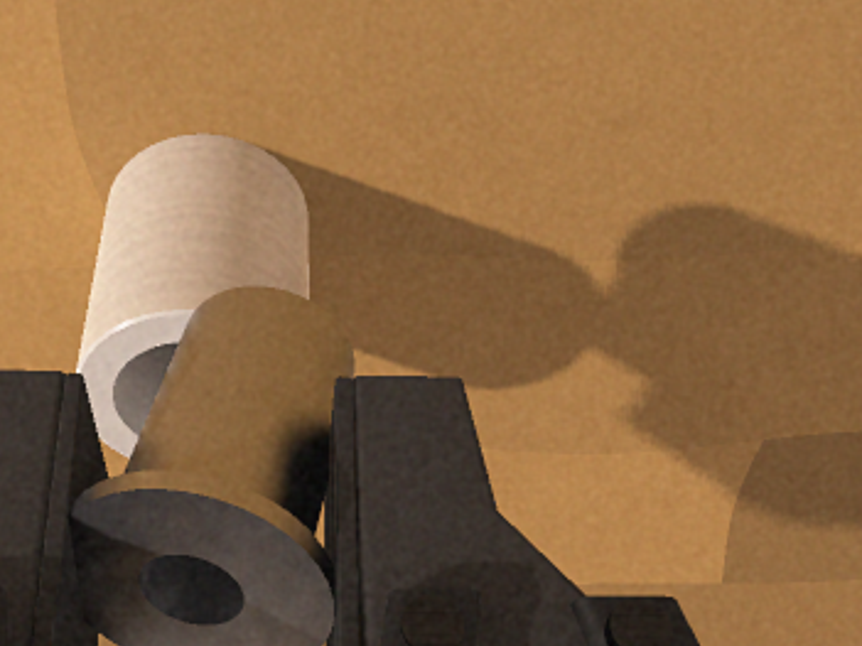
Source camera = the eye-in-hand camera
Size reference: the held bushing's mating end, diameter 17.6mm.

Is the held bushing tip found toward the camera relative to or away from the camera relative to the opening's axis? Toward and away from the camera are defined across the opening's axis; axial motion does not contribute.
Toward
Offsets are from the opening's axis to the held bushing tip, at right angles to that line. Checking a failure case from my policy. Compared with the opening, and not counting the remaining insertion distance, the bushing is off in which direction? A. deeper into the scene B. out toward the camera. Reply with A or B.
B
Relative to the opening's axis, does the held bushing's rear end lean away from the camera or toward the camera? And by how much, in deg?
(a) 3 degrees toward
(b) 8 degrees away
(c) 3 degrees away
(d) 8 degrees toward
a
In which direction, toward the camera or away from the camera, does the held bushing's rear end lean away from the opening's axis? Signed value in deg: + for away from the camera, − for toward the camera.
-3
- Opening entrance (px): [192, 400]
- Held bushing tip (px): [268, 357]
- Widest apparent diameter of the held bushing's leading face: 175 px
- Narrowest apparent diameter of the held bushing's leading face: 130 px
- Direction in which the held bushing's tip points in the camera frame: [0.19, -0.65, 0.73]
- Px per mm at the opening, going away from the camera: 5.9
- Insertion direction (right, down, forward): [0.00, -0.71, 0.70]
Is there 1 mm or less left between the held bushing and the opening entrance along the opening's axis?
No
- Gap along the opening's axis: 11 mm
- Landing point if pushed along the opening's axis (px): [270, 283]
